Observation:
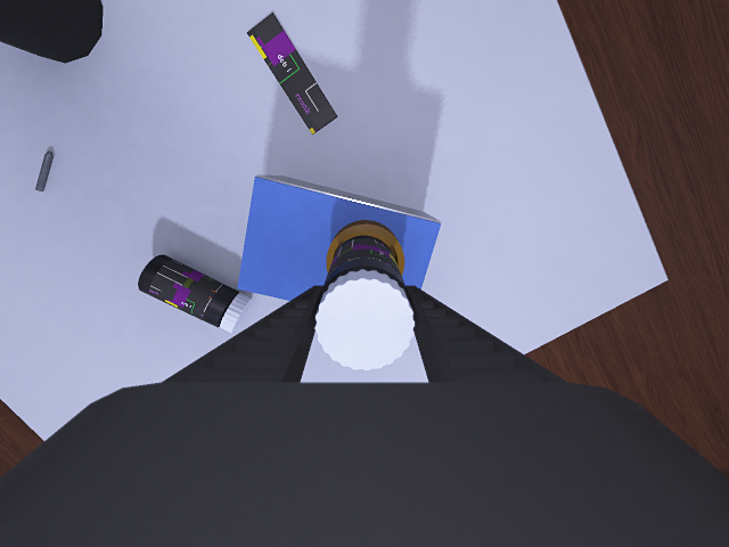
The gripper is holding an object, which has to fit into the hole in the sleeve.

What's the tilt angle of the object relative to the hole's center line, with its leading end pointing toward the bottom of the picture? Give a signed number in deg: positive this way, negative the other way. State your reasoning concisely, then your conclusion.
Leading end at (363,265)
50 mm back along its center line: (364,291)
If it were straight, that would be at (364,291)
The difference has a component of 0.1 px toward the top of the picture
At about 2.01 px/mm, that's 0.1 / 2.01 = 0.0 mm
Its rear end leans asin(0.0 / 50) = 0° that way
So: 0
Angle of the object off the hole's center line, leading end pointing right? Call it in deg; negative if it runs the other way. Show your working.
Leading end at (363,265)
50 mm back along its center line: (364,291)
If it were straight, that would be at (364,291)
The difference has a component of 0.3 px right
At about 2.11 px/mm, that's 0.3 / 2.11 = 0.1 mm
Its rear end leans asin(0.1 / 50) = 0° that way
So: 0
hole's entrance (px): (365,263)
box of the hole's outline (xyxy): [332, 231, 397, 294]
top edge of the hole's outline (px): (365,231)
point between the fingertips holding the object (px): (364,293)
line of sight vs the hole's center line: 14°
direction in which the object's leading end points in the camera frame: [-0.01, -0.27, 0.96]
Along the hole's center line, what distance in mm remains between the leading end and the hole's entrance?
Unclear when looking along the axis: probably 8 to 31 mm. A look from the side would help.
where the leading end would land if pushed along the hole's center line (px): (363,261)
